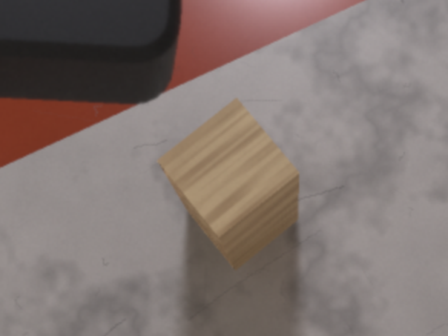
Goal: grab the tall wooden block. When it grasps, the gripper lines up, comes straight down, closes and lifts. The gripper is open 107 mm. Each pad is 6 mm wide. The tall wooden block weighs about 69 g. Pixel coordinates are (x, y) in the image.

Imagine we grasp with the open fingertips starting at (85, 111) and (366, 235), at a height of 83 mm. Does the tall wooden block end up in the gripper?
Yes.
